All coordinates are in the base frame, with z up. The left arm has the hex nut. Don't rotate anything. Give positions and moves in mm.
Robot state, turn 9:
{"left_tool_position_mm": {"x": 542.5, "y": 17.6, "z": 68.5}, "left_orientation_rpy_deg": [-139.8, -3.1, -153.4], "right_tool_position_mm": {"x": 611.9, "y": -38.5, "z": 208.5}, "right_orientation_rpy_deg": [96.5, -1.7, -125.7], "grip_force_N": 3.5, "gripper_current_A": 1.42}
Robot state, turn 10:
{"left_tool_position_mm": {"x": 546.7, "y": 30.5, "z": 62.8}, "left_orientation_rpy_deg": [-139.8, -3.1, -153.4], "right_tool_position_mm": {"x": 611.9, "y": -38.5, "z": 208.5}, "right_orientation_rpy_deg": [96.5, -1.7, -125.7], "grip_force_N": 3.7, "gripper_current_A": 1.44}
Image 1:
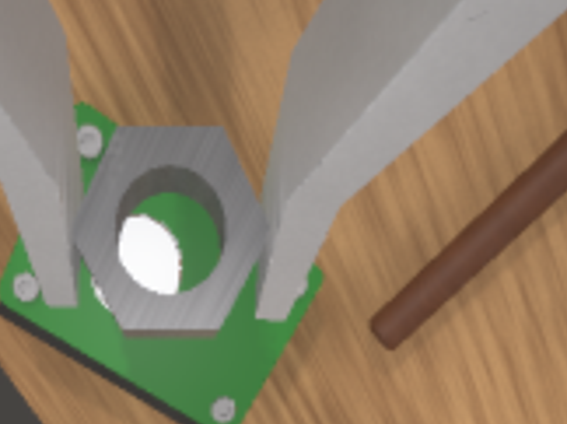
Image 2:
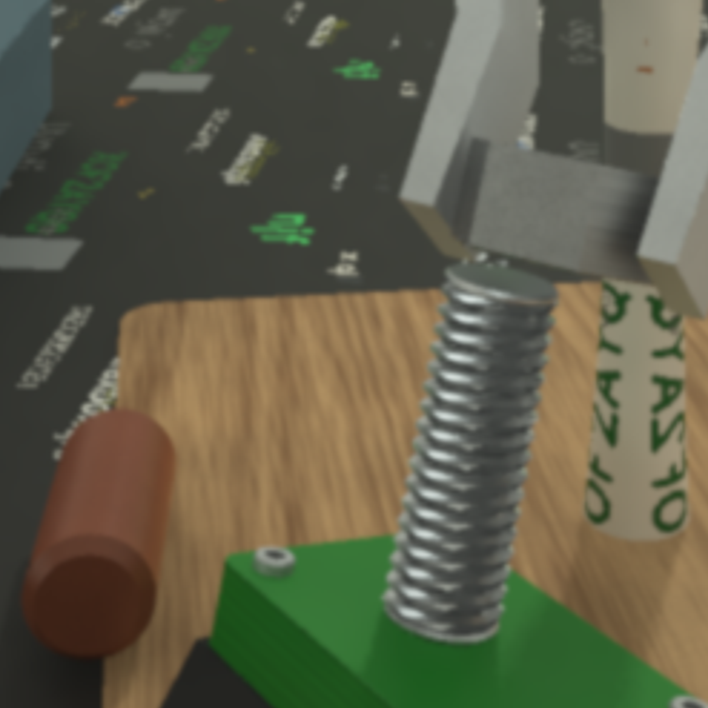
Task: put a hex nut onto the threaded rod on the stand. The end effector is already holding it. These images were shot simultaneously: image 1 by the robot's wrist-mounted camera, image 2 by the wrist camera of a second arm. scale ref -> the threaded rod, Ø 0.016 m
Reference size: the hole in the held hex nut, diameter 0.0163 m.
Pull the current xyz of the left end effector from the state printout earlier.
{"x": 546.7, "y": 30.5, "z": 62.8}
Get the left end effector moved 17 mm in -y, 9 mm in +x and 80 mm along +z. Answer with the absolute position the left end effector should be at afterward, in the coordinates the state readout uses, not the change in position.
{"x": 555.7, "y": 13.5, "z": 142.8}
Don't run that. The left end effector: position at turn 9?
{"x": 542.5, "y": 17.6, "z": 68.5}
